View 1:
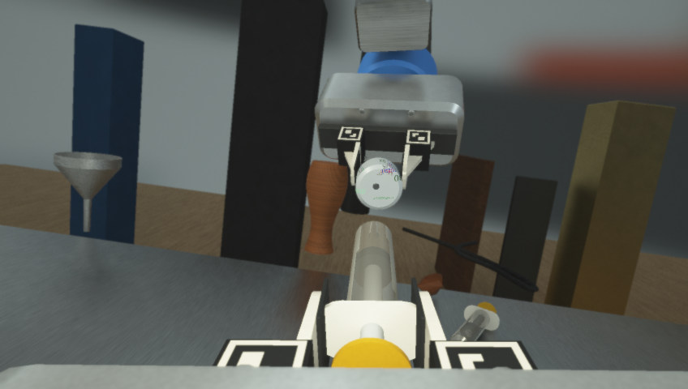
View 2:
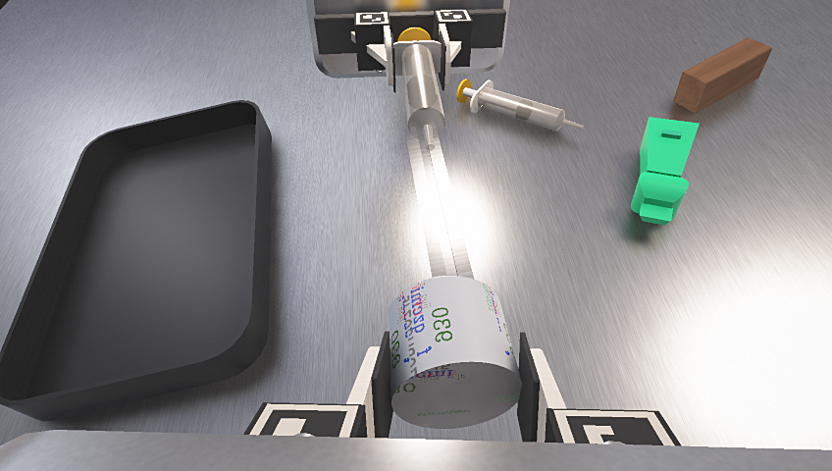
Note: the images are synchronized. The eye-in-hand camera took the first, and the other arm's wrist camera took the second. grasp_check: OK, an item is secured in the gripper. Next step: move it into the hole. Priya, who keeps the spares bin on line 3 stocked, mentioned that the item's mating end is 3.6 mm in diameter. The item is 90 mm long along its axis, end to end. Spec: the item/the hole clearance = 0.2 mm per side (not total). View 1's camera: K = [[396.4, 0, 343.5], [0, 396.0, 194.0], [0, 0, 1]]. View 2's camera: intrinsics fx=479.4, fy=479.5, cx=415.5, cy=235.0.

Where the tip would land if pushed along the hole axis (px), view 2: (460,299)
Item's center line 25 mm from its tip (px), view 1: (373,248)

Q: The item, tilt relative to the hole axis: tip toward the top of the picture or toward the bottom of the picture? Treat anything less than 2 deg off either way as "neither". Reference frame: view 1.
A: neither
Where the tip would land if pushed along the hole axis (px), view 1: (371,184)
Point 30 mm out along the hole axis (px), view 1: (377,201)

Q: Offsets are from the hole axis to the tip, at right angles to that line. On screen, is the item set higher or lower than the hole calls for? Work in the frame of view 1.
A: higher
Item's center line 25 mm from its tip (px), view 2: (424,111)
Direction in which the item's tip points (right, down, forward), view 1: [0.08, -0.27, 0.96]

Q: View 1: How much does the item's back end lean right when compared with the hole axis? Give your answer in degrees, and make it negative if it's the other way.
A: -1

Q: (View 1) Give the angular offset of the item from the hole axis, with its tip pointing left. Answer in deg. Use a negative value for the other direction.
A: -1
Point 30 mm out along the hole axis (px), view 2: (435,222)
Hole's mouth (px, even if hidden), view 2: (450,303)

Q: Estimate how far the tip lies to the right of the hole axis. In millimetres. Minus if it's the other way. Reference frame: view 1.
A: -2
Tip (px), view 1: (373,224)
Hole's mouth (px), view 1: (376,186)
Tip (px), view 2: (430,147)

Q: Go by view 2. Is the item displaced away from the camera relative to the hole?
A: No
